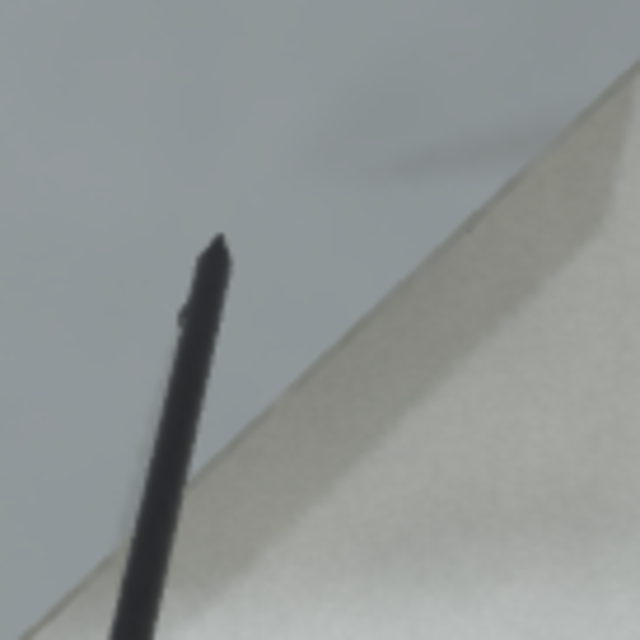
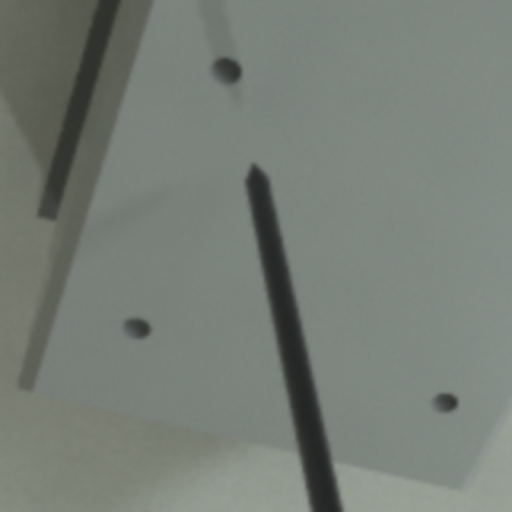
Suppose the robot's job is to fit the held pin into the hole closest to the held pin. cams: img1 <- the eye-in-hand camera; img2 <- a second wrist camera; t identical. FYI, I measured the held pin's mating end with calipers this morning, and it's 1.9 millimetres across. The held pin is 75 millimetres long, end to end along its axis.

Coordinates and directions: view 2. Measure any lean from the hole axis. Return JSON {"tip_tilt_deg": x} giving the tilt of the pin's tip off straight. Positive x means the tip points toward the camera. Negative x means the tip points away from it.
{"tip_tilt_deg": -9}
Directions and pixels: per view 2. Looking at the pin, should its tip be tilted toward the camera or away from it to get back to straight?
toward
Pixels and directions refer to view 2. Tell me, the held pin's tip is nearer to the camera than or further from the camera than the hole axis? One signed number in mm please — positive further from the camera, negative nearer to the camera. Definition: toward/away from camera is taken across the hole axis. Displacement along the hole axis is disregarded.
6.5
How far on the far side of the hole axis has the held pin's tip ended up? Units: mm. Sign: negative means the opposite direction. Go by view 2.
6.5
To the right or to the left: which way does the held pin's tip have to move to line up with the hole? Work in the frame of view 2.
left
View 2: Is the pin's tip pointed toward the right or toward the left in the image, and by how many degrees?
Toward the left, 9°
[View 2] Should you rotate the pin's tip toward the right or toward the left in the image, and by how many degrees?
Toward the right, 9°
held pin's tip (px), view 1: (220, 235)
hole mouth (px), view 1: (199, 318)
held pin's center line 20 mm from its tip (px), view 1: (170, 460)
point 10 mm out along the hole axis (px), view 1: (215, 416)
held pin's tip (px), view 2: (253, 164)
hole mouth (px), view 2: (226, 71)
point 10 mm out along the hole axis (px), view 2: (216, 148)
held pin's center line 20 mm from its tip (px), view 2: (283, 306)
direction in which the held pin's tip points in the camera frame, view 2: [-0.19, -0.47, 0.86]
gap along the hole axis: 3.0 mm
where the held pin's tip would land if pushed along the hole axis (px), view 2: (255, 141)
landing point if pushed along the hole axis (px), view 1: (215, 208)
